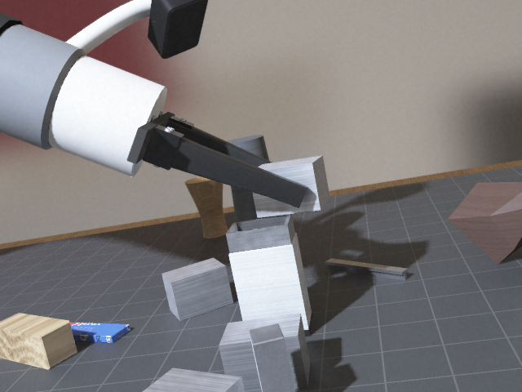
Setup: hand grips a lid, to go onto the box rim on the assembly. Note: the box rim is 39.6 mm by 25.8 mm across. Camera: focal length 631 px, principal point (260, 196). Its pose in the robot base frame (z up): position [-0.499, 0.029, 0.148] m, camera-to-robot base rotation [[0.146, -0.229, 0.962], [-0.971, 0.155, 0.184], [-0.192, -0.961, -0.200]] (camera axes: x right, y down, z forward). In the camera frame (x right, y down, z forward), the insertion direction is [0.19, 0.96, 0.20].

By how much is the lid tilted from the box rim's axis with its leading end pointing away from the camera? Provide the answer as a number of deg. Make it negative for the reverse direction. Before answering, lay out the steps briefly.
If it were straight, the lid would be seen about 77° from end-on
It's seen about 78° from end-on
Its tail end leans 78 - 77 = 1° further from the camera, so its leading end points nearer to the camera
=> -1
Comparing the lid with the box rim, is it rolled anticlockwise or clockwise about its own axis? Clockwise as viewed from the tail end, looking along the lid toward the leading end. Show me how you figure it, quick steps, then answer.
Across its leading end, its midline runs from (264, 212) to (325, 205)
Matched to the box rim, that would run from (263, 213) to (326, 203)
So it's rolled about 10° clockwise
=> clockwise
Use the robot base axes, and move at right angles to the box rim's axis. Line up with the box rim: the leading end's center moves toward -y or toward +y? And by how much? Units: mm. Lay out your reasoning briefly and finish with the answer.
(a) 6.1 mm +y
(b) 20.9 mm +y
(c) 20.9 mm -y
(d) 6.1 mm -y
Move to the right ≈ -24.4 mm, along [0.17, -0.99, 0.00]
Move further from the camera ≈ -19.0 mm, along [0.99, 0.17, 0.00]
y: -24.4 × -0.99 + -19.0 × 0.17 = 20.9 mm
=> b
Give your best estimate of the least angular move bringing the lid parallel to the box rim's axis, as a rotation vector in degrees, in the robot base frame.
[0, -2, 0]
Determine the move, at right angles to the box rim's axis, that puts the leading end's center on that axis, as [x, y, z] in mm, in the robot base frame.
[-22.9, 20.9, 0.0]
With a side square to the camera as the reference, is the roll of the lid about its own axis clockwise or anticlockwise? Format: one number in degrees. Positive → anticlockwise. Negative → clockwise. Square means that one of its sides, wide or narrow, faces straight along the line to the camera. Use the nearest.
-17
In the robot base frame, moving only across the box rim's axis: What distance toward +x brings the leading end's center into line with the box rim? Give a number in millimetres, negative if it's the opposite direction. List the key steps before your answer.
Move to the right ≈ -24.4 mm, along [0.17, -0.99, 0.00]
Move further from the camera ≈ -19.0 mm, along [0.99, 0.17, 0.00]
x: -24.4 × 0.17 + -19.0 × 0.99 = -23.0 mm
=> -23.0
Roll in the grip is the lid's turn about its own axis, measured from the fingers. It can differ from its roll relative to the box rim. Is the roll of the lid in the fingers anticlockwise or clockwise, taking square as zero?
clockwise
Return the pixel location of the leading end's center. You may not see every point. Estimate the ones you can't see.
(294, 208)
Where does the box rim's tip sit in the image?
(259, 223)
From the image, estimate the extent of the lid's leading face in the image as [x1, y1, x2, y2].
[257, 200, 330, 218]
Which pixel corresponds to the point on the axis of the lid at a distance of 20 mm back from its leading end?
(289, 179)
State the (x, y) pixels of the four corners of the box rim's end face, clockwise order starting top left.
(233, 222), (291, 213), (287, 224), (225, 233)
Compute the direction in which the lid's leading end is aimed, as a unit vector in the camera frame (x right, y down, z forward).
[0.19, 0.97, 0.17]
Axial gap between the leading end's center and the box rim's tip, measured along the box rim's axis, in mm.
0.7 mm
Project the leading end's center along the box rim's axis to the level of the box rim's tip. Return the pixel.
(294, 209)
